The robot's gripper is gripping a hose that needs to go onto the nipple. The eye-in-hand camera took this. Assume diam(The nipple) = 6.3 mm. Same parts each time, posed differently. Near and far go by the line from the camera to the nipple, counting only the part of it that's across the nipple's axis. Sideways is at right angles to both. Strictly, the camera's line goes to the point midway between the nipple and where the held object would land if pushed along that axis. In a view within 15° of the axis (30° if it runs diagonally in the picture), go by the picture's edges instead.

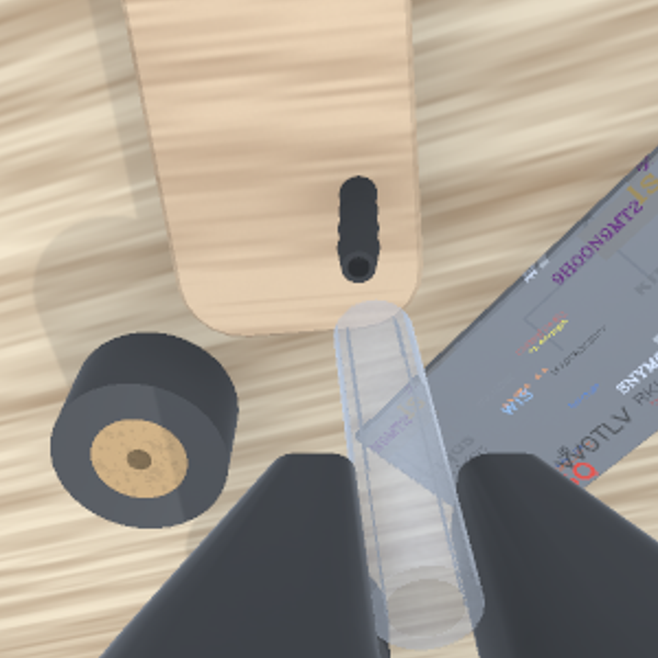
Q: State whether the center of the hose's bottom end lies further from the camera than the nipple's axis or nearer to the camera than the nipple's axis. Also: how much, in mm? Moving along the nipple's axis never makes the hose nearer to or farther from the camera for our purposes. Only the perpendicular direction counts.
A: 0 mm

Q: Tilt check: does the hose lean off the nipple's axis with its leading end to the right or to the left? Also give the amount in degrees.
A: 5° left

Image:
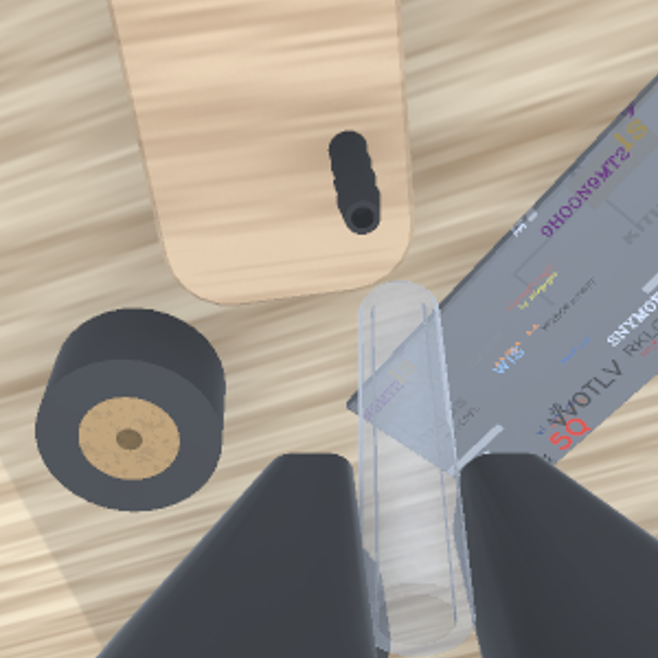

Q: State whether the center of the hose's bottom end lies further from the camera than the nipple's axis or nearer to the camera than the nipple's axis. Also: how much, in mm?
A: 5 mm further

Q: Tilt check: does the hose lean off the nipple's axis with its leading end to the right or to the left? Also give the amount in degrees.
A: 6° right

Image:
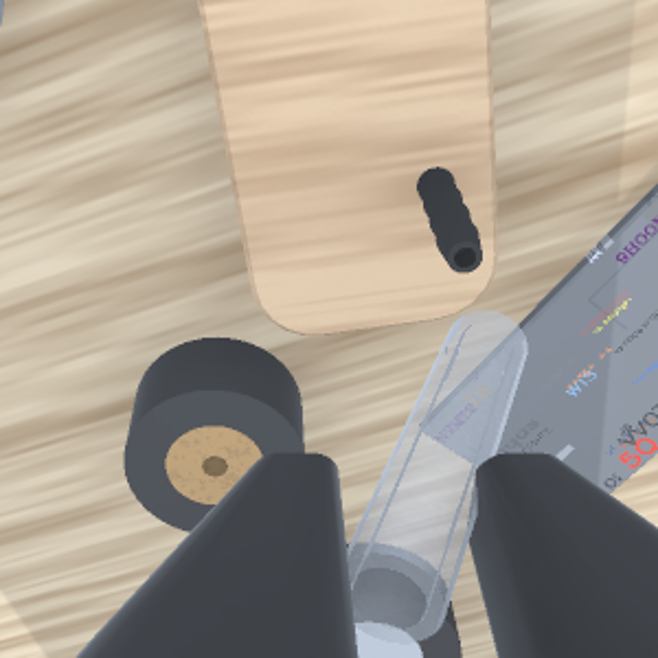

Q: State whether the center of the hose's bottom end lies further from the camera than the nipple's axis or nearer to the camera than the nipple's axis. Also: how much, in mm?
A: 1 mm further

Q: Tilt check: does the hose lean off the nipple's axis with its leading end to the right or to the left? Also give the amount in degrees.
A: 19° right

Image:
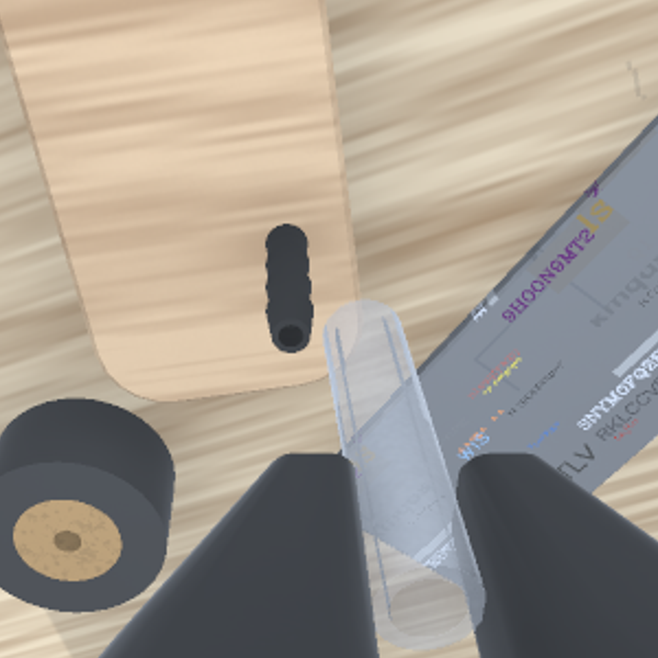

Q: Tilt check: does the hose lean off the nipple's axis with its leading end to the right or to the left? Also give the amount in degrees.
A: 2° left

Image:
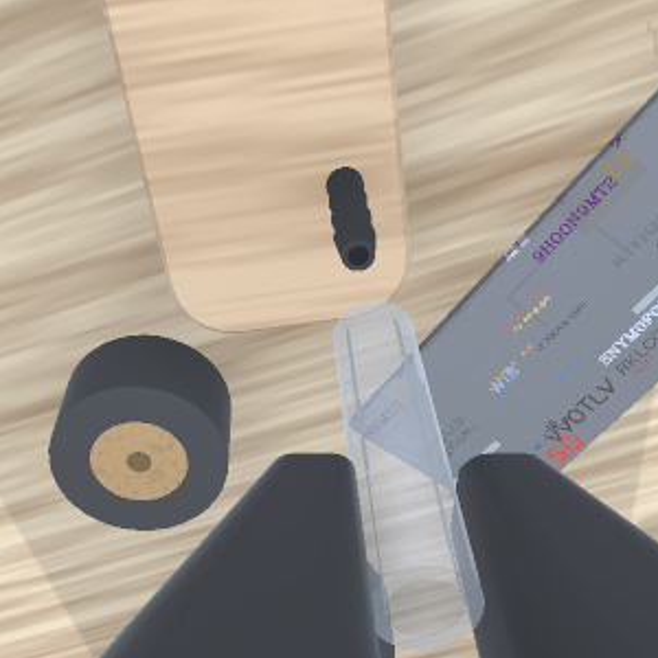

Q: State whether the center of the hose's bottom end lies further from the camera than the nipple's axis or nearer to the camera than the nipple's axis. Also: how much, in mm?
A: 0 mm

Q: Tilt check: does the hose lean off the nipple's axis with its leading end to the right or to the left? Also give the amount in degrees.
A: 0°

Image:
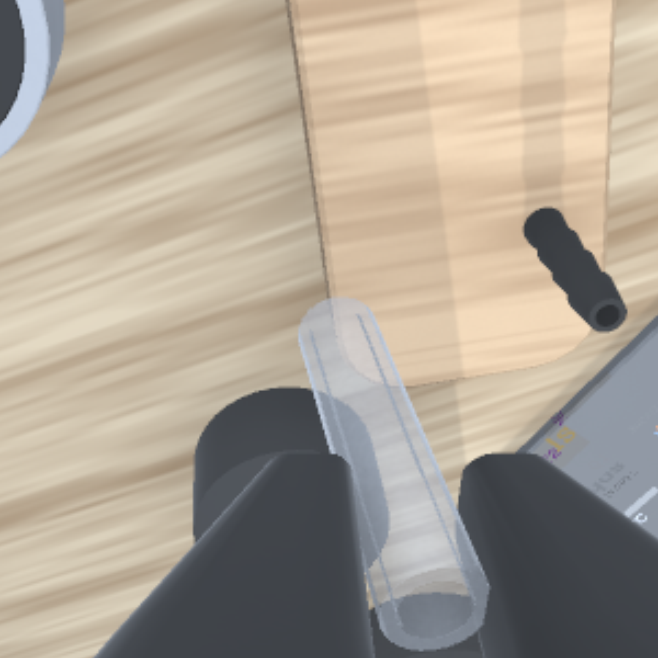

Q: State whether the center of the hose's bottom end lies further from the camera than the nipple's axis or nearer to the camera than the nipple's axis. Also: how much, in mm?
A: 17 mm nearer

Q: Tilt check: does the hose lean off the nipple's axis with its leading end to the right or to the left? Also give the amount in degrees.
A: 3° left

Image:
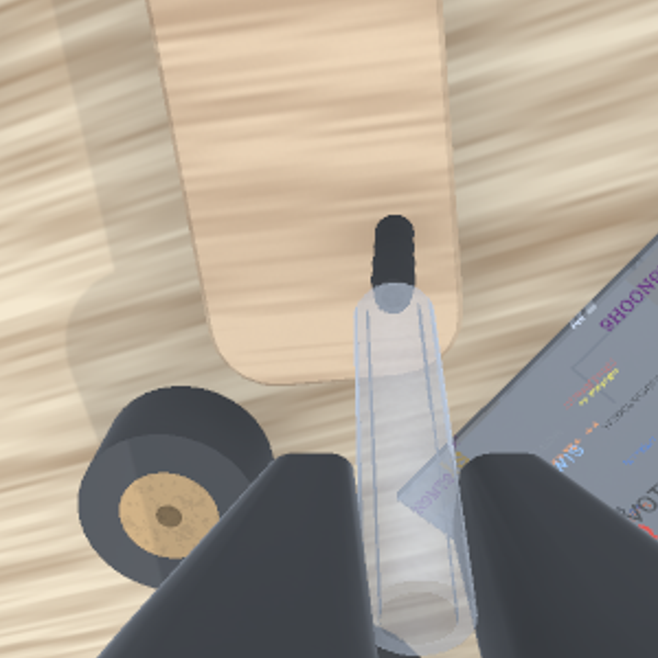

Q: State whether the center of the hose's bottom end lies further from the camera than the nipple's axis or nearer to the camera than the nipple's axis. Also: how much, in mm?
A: 2 mm nearer

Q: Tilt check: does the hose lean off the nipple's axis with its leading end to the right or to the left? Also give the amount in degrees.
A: 3° left
